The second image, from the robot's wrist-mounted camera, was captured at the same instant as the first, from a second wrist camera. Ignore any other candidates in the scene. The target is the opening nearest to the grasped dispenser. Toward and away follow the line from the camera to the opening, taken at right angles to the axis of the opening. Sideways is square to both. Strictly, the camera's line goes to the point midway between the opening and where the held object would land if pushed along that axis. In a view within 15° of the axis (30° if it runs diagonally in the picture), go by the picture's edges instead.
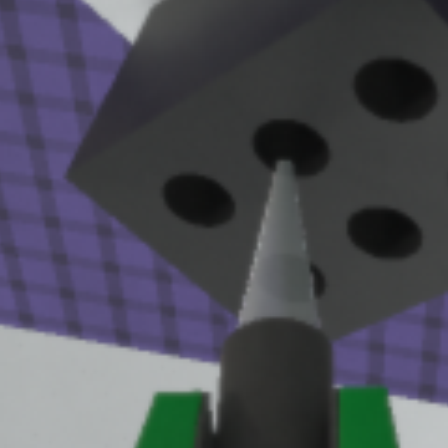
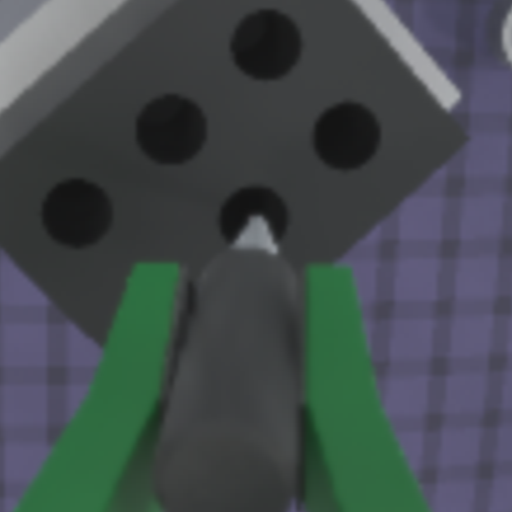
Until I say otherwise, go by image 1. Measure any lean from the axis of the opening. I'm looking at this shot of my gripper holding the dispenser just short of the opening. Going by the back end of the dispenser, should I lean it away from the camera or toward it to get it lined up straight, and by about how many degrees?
Away from the camera, 4°
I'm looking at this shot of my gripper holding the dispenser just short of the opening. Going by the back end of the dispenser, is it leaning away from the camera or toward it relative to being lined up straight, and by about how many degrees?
Toward the camera, 4°
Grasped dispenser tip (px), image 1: (284, 165)
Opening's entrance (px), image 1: (290, 149)
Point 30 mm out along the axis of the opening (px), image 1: (226, 336)
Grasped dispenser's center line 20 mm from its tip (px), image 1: (280, 288)
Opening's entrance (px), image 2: (253, 219)
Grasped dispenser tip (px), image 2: (258, 223)
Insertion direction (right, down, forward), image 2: [-0.21, -0.08, 0.97]
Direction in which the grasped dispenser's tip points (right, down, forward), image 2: [0.00, -0.09, 1.00]
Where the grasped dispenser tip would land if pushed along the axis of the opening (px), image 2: (254, 217)
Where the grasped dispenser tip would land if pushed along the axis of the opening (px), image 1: (290, 150)
